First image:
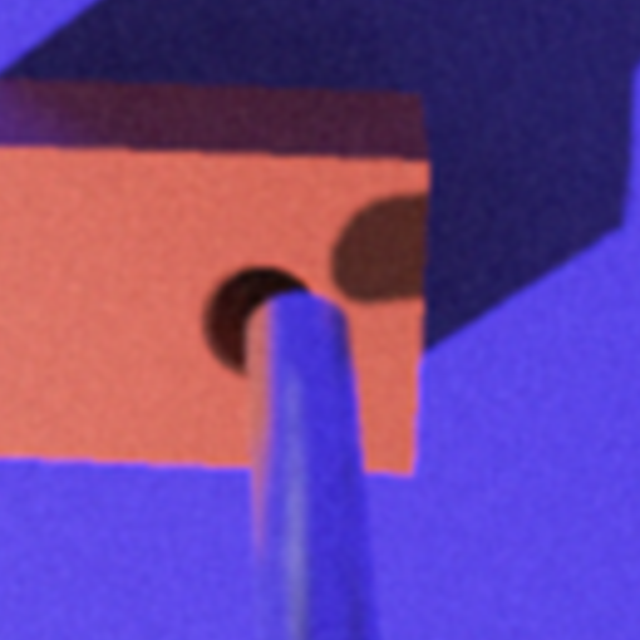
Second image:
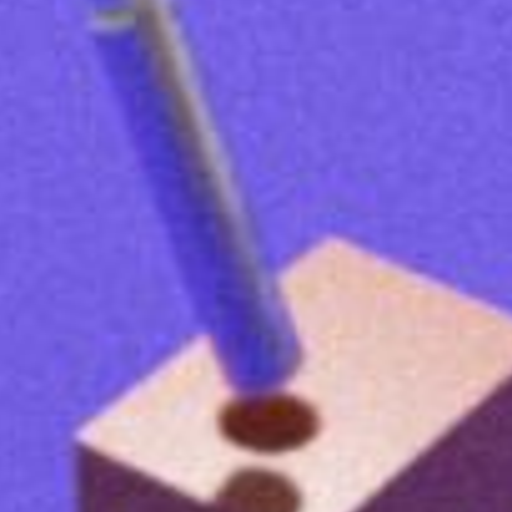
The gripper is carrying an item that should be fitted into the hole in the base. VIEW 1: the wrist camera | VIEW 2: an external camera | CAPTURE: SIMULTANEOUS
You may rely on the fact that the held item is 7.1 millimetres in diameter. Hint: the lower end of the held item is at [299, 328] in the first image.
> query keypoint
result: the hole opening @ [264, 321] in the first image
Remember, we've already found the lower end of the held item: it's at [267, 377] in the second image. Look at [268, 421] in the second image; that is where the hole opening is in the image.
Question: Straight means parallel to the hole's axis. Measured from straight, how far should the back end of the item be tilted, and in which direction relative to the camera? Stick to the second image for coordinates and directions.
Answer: 9°, toward the camera
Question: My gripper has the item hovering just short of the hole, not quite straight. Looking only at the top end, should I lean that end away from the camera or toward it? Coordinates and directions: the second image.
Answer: Toward the camera.
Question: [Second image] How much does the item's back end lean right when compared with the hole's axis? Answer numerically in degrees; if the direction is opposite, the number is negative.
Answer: -19
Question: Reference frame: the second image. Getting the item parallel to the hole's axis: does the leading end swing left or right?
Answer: left
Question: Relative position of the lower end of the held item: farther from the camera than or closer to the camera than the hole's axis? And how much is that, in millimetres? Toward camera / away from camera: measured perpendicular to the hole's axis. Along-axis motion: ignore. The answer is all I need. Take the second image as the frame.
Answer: closer, 3.2 mm
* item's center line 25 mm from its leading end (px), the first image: [315, 597]
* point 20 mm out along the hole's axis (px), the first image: [248, 419]
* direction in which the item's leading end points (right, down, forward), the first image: [-0.04, -0.59, 0.81]
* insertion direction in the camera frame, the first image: [0.03, -0.26, 0.96]
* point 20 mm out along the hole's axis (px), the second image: [272, 218]
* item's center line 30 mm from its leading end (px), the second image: [145, 49]
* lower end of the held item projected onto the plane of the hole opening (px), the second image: [266, 445]
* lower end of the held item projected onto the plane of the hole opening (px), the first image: [302, 299]
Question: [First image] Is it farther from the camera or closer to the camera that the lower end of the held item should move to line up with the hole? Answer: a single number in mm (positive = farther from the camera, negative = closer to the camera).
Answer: 2.0
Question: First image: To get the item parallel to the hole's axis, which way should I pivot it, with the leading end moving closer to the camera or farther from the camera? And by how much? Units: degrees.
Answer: farther, 20°
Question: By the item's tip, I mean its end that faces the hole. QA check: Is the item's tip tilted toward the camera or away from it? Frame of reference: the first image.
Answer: The tip is tilted 20° toward the camera.
